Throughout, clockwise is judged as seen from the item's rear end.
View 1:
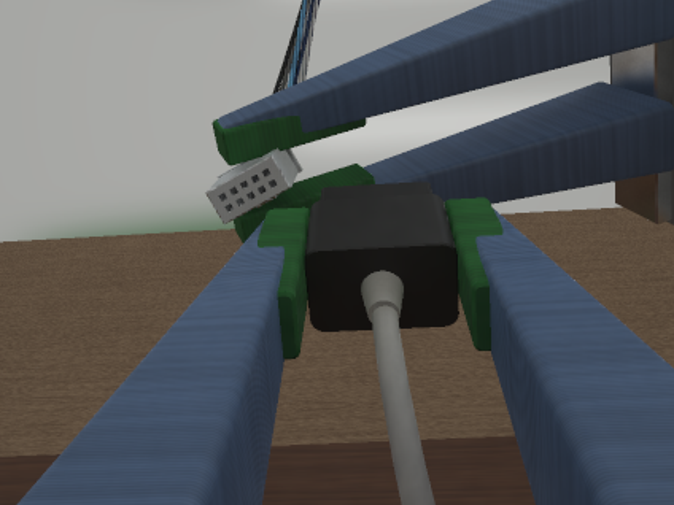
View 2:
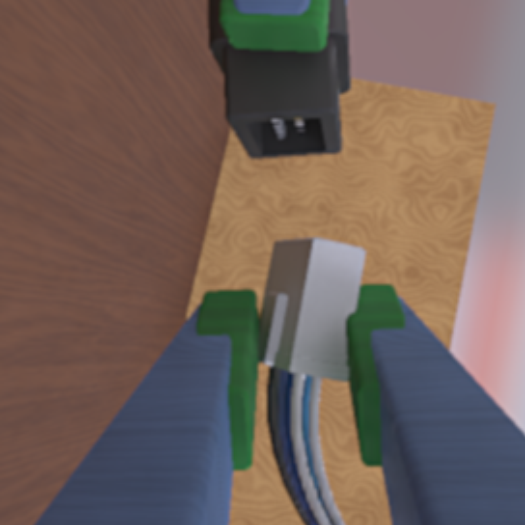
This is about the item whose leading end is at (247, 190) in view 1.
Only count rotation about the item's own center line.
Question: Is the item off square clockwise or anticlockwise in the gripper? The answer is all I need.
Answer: clockwise
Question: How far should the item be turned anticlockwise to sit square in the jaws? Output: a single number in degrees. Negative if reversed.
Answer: +22
